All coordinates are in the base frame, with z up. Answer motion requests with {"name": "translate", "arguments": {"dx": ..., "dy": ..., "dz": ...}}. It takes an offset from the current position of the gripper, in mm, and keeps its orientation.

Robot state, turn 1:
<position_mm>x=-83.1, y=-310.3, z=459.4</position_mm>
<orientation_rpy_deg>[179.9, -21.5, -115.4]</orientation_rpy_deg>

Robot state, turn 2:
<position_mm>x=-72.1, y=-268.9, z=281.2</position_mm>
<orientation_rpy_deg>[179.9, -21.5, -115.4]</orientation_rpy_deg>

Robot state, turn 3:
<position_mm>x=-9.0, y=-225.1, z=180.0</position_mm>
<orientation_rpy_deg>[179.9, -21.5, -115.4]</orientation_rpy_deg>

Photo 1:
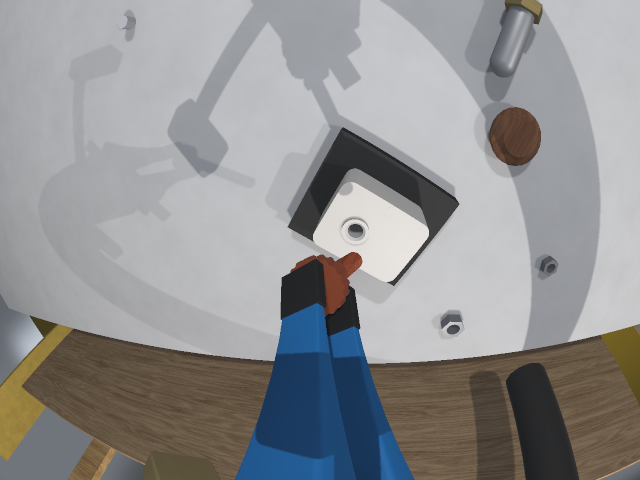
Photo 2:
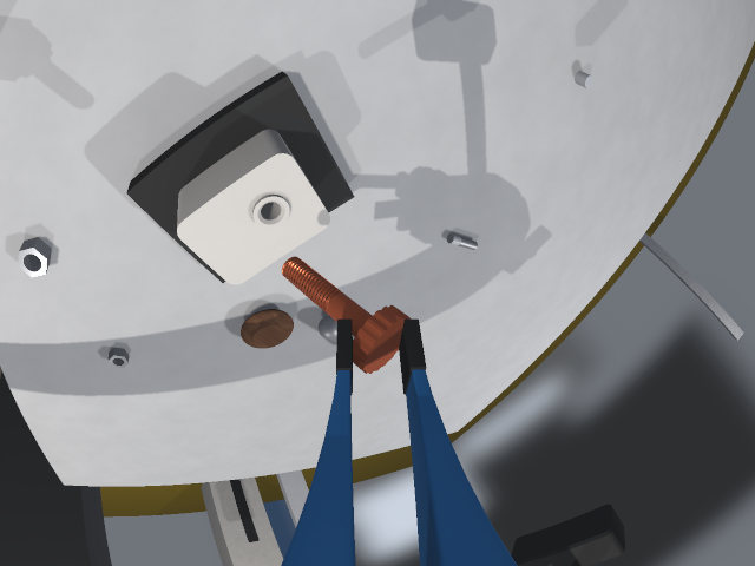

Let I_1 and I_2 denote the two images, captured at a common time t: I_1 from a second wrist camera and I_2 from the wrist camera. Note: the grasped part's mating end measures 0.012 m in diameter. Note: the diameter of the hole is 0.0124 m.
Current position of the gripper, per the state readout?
x=-9.0, y=-225.1, z=180.0

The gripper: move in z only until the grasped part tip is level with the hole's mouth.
{"name": "translate", "arguments": {"dx": 0.0, "dy": 0.0, "dz": -45.9}}

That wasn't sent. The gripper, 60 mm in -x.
{"name": "translate", "arguments": {"dx": -60.0, "dy": 0.0, "dz": 0.0}}
